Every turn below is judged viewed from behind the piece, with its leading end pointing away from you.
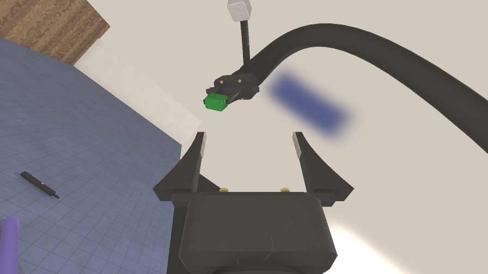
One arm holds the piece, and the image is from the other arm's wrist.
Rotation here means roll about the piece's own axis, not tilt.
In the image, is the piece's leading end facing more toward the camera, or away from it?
toward
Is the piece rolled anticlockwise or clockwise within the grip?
anticlockwise
